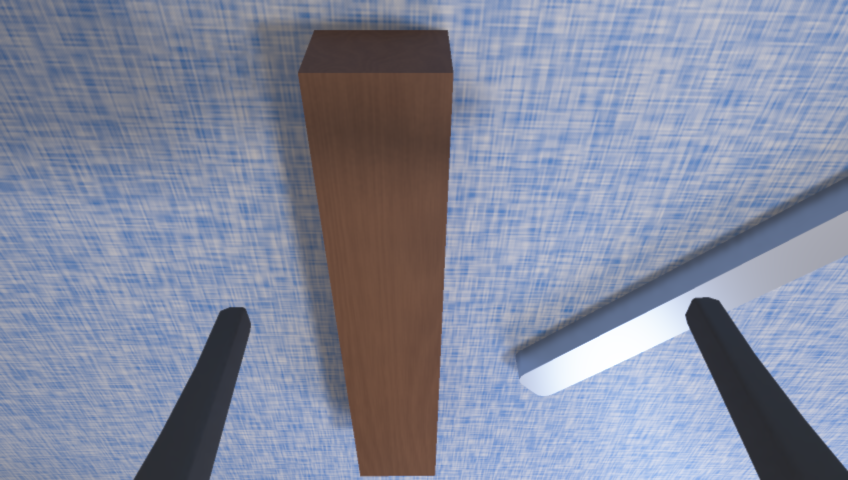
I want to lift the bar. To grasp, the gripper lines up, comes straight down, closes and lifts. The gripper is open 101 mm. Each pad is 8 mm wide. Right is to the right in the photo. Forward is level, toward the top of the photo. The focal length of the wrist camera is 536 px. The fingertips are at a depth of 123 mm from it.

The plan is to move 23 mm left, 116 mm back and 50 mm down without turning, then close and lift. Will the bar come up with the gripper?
No
